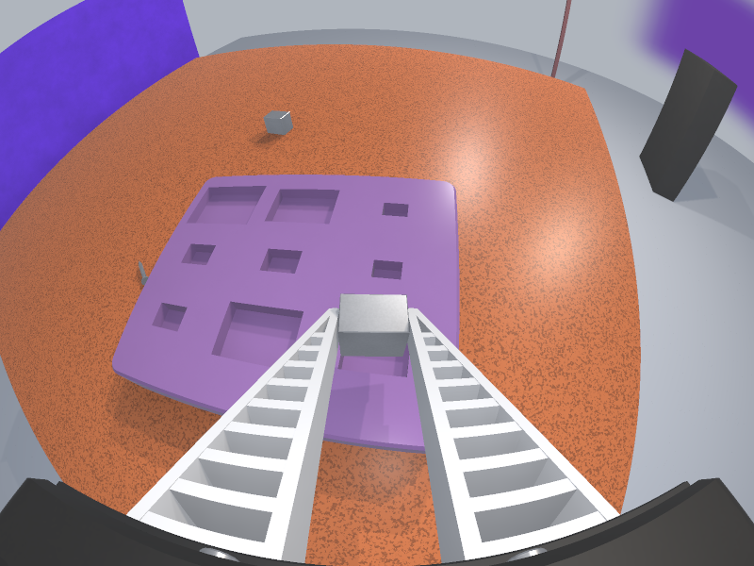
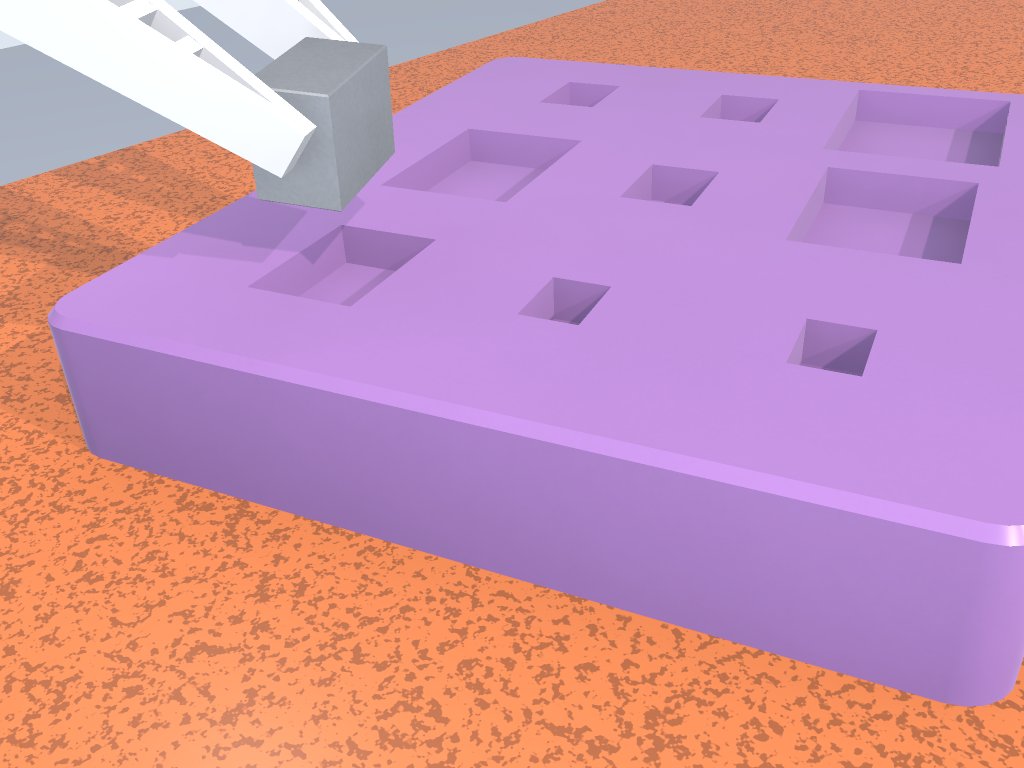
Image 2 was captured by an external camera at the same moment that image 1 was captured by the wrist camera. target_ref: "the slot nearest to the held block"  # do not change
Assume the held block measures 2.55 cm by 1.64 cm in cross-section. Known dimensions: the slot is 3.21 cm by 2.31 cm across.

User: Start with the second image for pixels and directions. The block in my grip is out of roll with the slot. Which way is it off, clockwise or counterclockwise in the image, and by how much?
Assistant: Counterclockwise, by 8.5°.
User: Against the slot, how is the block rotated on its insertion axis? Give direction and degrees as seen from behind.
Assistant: Anticlockwise 8.5°
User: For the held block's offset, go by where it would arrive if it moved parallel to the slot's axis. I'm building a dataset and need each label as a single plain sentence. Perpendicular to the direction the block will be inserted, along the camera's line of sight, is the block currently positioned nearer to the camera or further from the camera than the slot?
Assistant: It is positioned further from the camera.
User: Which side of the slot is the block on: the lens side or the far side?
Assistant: the far side
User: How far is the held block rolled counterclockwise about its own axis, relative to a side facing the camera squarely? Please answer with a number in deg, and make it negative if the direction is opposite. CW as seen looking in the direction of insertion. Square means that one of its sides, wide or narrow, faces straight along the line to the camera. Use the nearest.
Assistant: -27.5
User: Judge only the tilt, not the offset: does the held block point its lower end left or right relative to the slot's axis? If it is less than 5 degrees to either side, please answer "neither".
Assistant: neither
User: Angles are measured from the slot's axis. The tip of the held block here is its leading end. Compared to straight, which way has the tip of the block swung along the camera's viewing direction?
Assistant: Away from the camera
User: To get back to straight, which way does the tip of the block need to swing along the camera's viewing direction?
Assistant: Toward the camera
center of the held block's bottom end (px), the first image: (371,338)
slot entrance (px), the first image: (375,350)
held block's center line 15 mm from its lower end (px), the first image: (373,321)
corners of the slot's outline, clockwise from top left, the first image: (346,324), (411,331), (407,377), (337,368)
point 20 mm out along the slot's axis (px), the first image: (373,333)
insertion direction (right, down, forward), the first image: [0.05, 0.56, 0.83]
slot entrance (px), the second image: (345,262)
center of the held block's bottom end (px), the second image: (329,176)
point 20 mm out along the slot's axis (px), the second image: (332,164)
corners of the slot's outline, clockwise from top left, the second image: (247,286), (341,224), (436,239), (350,306)
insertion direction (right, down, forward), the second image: [0.04, 0.85, 0.52]
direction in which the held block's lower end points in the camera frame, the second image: [0.00, 0.79, 0.61]
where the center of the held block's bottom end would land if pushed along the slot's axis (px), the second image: (341,260)
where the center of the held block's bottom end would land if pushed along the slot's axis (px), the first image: (373,353)
